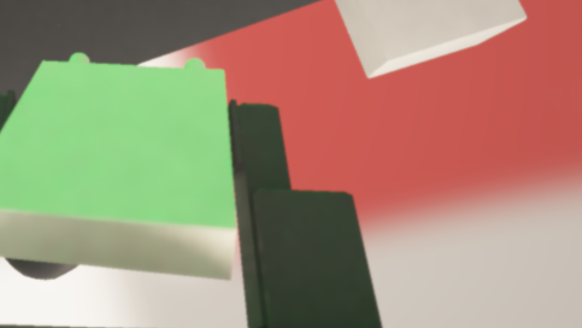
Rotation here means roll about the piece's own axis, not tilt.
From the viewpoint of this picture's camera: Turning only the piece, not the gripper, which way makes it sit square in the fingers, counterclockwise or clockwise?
clockwise
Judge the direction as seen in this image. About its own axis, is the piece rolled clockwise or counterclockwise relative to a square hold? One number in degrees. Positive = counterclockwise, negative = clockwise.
4
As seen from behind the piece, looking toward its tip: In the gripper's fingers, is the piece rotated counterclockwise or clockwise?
counterclockwise
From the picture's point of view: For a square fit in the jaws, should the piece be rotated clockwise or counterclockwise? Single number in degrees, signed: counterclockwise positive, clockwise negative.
-4
